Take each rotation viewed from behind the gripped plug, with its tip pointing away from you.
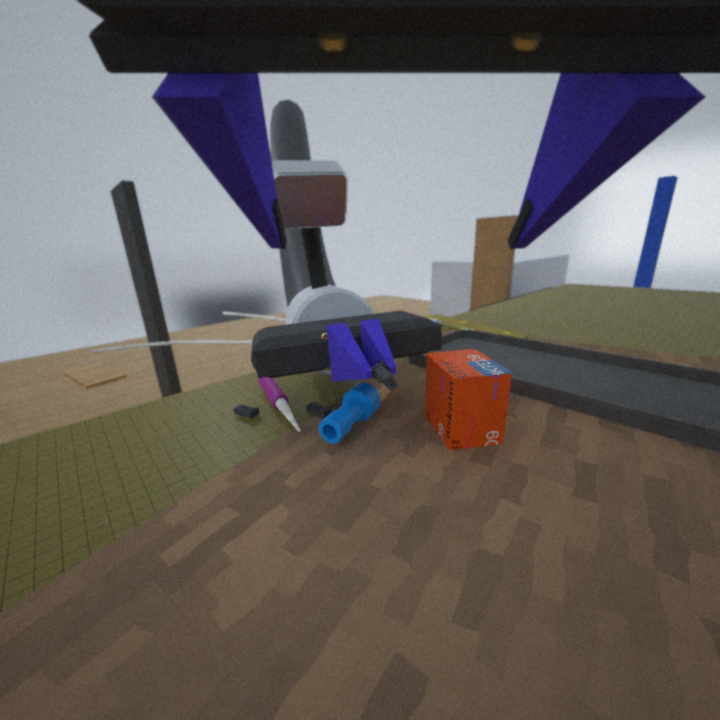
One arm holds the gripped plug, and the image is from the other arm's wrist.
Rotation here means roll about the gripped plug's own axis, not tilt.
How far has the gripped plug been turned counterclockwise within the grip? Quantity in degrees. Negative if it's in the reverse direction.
-25
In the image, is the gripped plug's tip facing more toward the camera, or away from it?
Toward
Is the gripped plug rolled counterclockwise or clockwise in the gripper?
Clockwise
